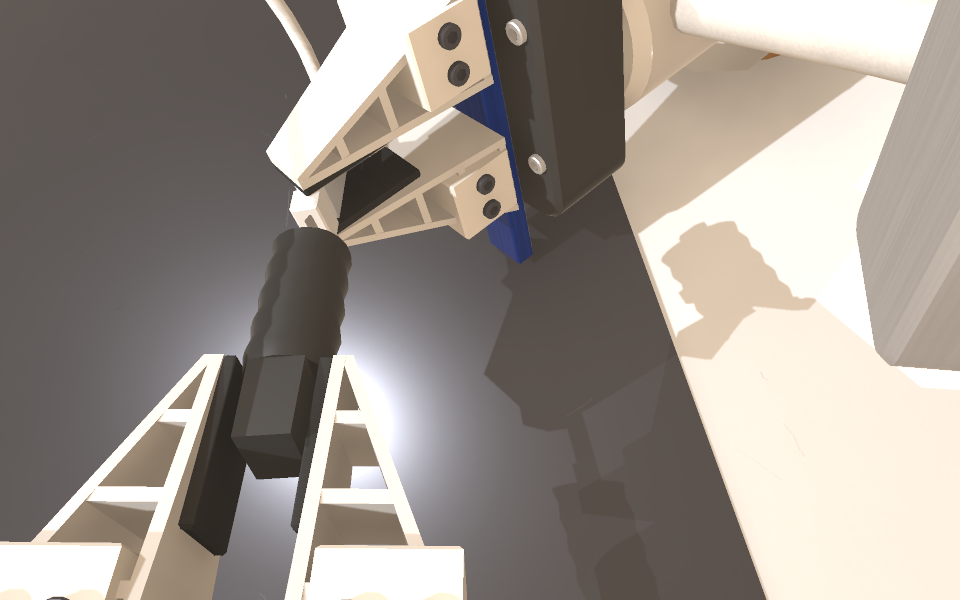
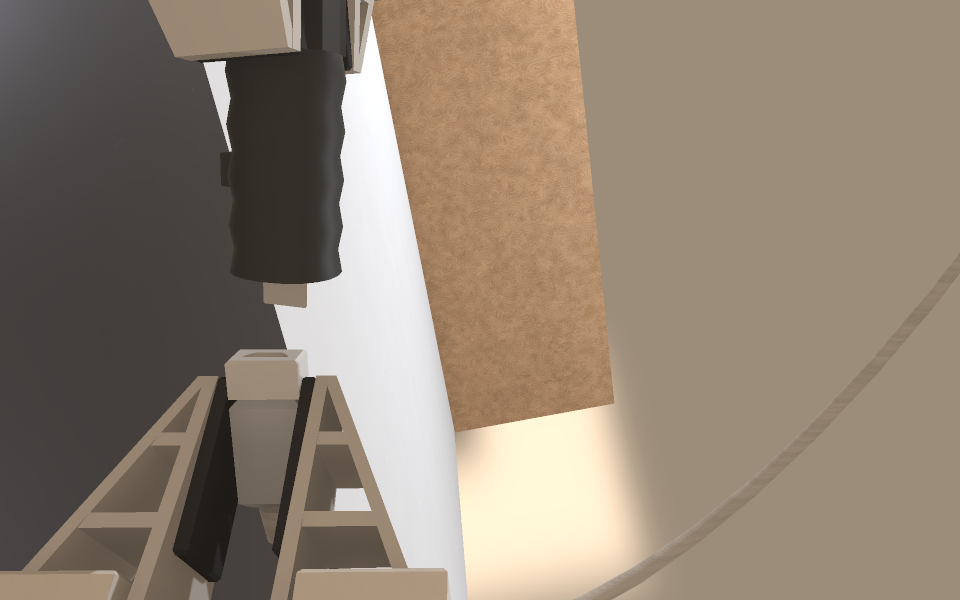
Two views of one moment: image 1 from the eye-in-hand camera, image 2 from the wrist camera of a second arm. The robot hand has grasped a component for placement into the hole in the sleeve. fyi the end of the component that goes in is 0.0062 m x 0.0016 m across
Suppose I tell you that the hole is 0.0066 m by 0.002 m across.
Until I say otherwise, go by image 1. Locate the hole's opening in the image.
(312, 227)
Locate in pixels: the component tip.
(315, 239)
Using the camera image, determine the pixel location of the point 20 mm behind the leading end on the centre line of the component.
(300, 319)
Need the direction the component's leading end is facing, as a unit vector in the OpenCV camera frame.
[-0.04, -0.72, 0.69]
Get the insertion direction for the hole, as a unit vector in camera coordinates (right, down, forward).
[-0.02, -0.78, 0.63]
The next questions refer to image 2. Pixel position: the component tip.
(287, 304)
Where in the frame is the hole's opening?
(266, 354)
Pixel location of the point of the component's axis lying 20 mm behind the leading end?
(287, 155)
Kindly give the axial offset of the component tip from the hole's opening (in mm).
8.5
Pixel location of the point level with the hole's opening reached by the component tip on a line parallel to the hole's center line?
(291, 363)
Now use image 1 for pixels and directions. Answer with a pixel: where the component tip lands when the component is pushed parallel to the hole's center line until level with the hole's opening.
(321, 208)
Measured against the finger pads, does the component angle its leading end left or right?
left
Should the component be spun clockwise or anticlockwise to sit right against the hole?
anticlockwise
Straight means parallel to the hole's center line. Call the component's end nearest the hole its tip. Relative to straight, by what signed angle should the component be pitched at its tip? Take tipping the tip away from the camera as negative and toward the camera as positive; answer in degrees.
+5°
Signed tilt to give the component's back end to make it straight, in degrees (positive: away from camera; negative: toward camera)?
+5°
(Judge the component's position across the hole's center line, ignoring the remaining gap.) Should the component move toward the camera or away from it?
away
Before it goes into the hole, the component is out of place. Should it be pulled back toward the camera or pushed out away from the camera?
Pushed out
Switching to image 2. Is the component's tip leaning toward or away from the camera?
It's leaning away from the camera.
